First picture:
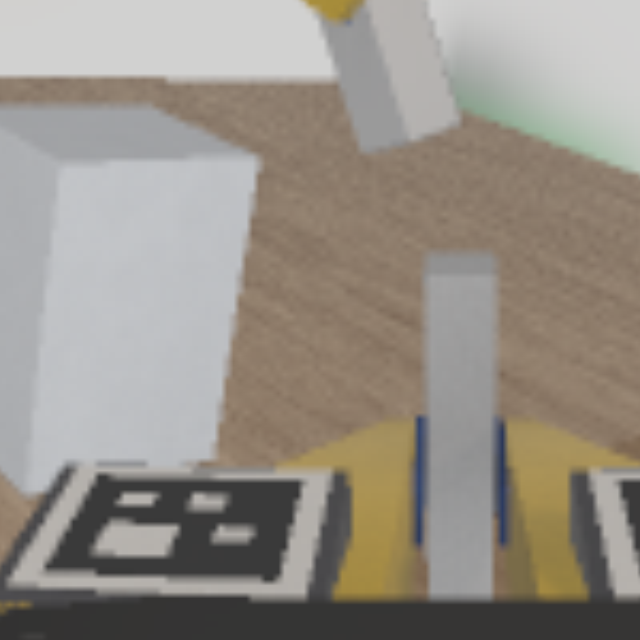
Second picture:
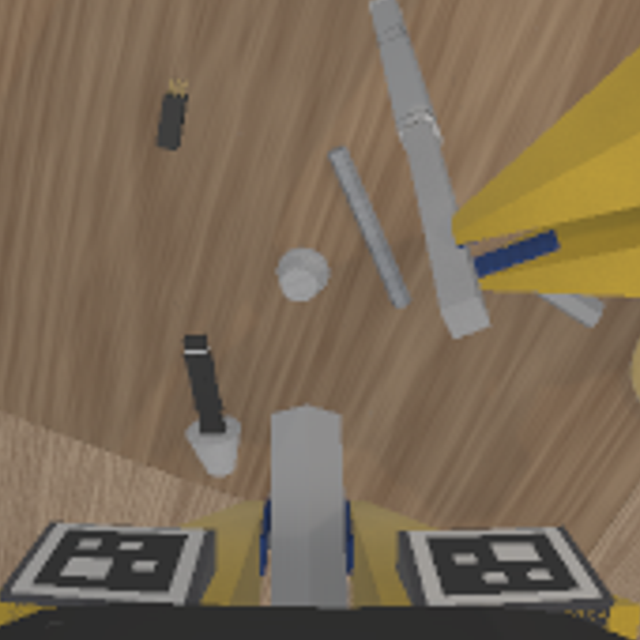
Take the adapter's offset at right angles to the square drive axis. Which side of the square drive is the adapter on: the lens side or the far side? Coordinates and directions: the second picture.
the far side

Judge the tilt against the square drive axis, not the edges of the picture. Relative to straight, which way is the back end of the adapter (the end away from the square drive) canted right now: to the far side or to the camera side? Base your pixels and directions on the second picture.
Far side

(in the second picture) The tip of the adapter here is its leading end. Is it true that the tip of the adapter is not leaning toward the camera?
No

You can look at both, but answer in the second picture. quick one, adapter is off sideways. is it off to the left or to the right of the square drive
to the left
